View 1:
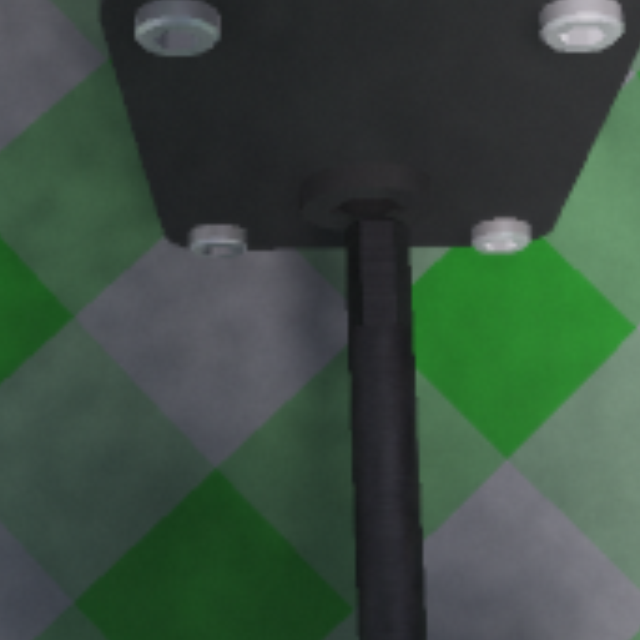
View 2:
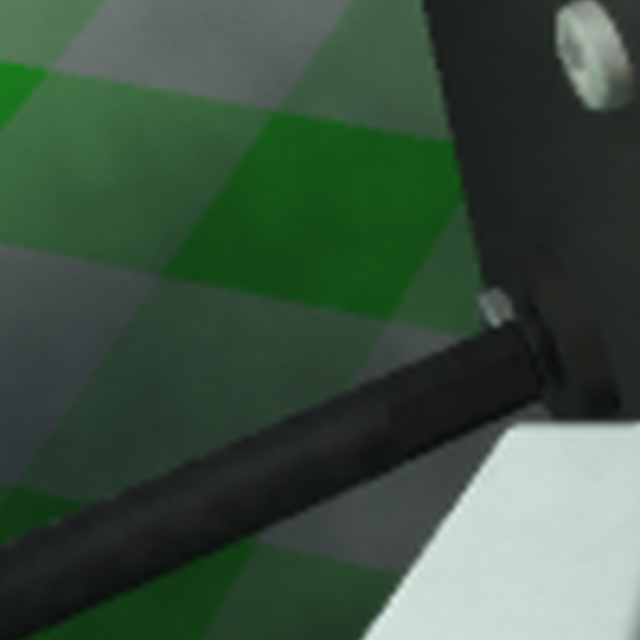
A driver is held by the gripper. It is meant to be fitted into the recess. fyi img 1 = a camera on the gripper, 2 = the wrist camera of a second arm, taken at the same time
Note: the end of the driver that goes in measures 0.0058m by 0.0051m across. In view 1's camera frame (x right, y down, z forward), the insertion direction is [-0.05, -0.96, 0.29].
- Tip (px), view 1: (376, 224)
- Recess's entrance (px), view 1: (368, 210)
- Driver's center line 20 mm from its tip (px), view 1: (384, 442)
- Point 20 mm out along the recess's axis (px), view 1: (375, 426)
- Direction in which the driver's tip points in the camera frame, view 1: [-0.05, -0.96, 0.29]
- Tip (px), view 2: (528, 358)
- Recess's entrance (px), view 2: (545, 344)
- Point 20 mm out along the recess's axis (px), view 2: (254, 475)
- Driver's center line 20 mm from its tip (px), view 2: (235, 491)
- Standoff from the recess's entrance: 1 mm
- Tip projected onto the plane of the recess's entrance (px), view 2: (549, 349)
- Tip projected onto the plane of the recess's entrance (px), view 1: (376, 209)

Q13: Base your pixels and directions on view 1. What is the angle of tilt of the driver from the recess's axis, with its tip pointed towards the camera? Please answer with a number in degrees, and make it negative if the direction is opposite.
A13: 0.0

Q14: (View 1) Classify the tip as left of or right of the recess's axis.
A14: Right

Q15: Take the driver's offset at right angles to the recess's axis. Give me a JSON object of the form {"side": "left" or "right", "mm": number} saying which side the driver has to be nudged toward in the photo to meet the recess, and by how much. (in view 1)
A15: {"side": "left", "mm": 1}

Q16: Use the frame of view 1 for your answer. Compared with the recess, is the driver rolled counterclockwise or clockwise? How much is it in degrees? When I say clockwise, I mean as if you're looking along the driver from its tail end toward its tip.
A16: 3.2° counterclockwise

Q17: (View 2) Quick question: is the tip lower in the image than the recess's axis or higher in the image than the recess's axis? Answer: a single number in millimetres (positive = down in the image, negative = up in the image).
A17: 0

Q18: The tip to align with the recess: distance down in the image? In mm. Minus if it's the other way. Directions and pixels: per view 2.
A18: 0

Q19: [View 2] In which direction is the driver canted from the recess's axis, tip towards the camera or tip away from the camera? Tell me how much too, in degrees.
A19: 0.0°
